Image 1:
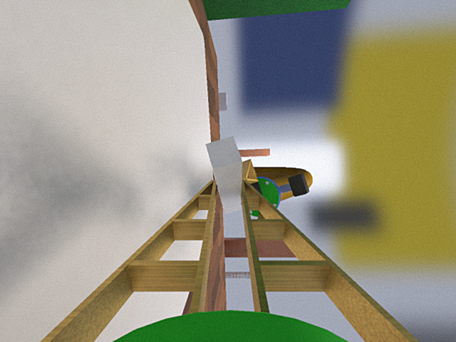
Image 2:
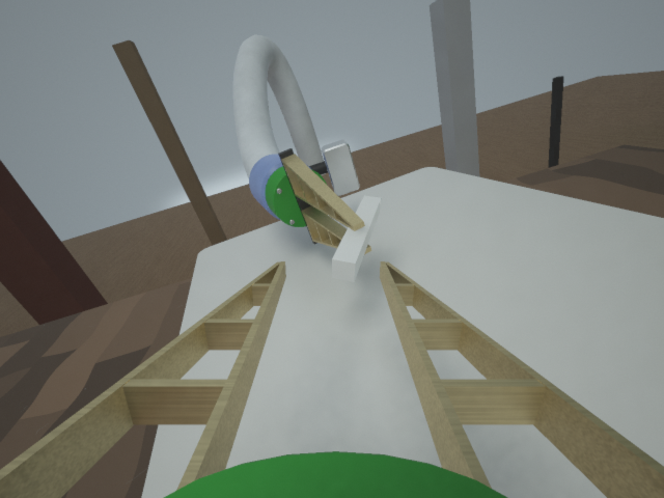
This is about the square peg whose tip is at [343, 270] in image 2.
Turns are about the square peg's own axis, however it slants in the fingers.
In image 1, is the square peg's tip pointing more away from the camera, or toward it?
Away
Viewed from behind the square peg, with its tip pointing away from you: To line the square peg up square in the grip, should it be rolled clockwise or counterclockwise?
Clockwise
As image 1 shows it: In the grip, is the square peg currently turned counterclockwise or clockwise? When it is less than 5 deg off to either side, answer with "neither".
Counterclockwise
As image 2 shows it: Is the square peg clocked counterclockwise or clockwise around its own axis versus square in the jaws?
Clockwise
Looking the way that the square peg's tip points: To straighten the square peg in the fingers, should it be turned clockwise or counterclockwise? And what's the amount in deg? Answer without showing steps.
Clockwise, 17.2 deg
